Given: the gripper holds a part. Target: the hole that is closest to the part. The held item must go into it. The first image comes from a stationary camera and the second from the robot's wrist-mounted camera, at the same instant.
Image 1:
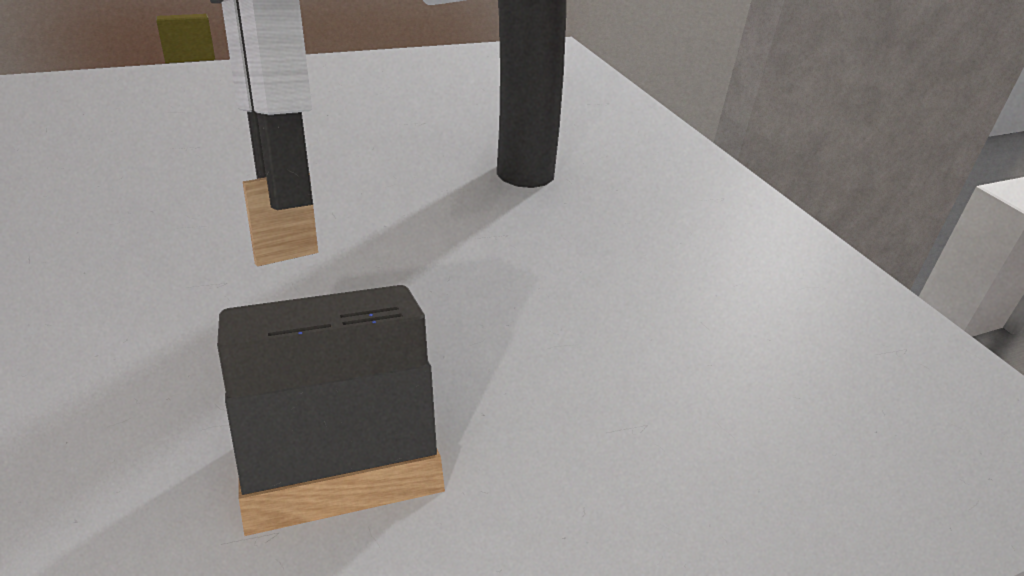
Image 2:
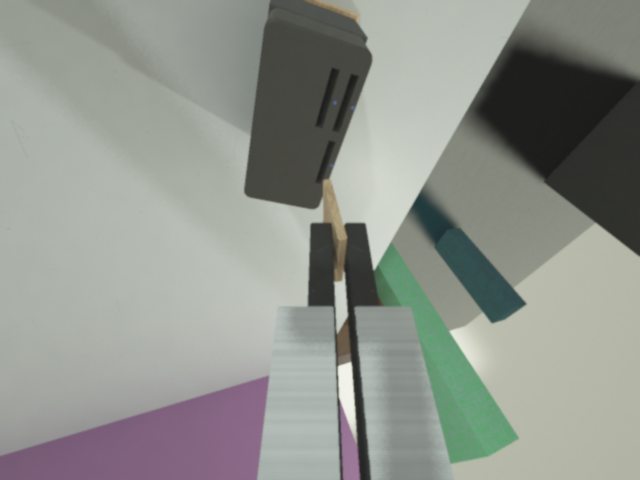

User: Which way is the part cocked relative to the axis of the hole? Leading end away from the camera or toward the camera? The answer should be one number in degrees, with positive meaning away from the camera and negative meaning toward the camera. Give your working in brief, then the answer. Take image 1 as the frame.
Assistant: Leading end at [287, 258]
20 mm back along its center line: [282, 223]
If it were straight, that would be at [282, 222]
The difference has a component of 0.9 px toward the camera
At about 0.48 px/mm, that's 0.9 / 0.48 = 1.9 mm
Its tail end leans asin(1.9 / 20) = 5° that way, so its leading end points away from the camera
Answer: 5
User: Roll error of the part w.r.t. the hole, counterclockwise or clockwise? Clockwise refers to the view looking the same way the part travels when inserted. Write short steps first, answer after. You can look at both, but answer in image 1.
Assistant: Across its leading end, its midline runs from [256, 265] to [317, 251]
Matched to the hole, that would run from [254, 262] to [319, 254]
So it's rolled about 16° counterclockwise
Answer: Counterclockwise
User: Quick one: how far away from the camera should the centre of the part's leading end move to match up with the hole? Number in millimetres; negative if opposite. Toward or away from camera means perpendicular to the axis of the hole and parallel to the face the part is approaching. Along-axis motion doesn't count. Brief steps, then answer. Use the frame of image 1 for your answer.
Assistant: Image 1: leading end at [287, 258], hole at [299, 329]
Image 2: leading end at [326, 202], hole at [324, 163]
Let g be the gap along the axis, d the offset away from image 1's camera, and s the offset to the right in image 1
s ≈ -1.5 mm
In image 1 it looks 39.2 mm out along the axis: 0.92 g + 0.39 d = 39.2
In image 2 it looks -1.7 mm across the axis (right is positive): -0.91 d + 0.4 s = -1.7
Solving: g = 42.1 mm, d = 1.2 mm
Answer: -1.2
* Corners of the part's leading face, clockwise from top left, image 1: [254, 264], [315, 250], [318, 253], [257, 266]
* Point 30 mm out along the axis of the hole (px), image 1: [293, 279]
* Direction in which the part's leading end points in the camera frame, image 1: [-0.01, 0.90, 0.43]
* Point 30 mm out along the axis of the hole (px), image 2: [327, 189]
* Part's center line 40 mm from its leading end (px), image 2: [338, 253]
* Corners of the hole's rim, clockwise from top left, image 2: [328, 140], [335, 142], [321, 184], [314, 182]
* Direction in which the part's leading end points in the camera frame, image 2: [-0.14, -0.73, 0.67]
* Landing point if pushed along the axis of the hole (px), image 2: [322, 165]
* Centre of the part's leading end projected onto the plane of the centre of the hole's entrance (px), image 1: [296, 329]
